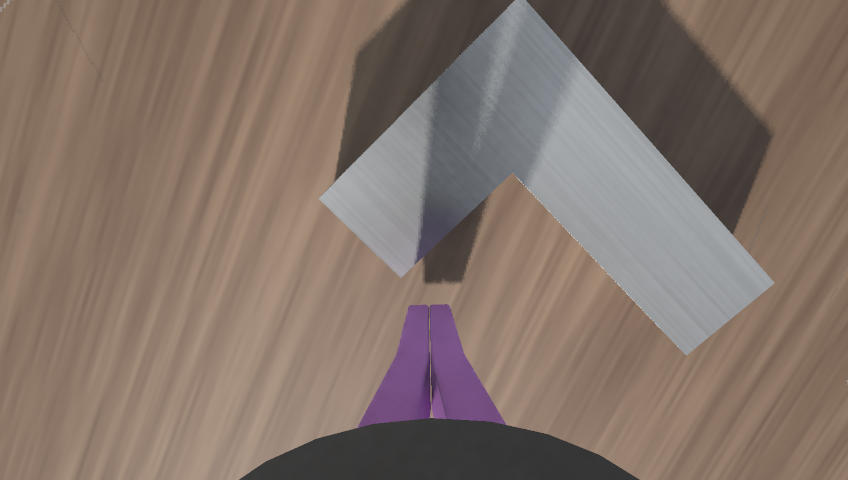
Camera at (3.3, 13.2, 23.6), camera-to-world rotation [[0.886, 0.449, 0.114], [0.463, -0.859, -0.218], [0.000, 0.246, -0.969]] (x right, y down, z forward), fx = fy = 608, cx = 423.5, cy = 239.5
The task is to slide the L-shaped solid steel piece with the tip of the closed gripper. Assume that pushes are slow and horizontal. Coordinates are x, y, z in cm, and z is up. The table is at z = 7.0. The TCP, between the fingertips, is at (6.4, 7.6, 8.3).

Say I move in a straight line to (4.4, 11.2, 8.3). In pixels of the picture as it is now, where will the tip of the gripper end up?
(424, 177)

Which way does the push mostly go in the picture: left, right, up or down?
up

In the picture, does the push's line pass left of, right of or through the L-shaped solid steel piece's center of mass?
Left of it

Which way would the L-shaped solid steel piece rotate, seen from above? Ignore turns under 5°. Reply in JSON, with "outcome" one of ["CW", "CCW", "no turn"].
{"outcome": "CW"}

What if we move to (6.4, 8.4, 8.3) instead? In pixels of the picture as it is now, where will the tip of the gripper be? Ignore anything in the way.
(443, 306)

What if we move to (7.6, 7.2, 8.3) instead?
(459, 360)
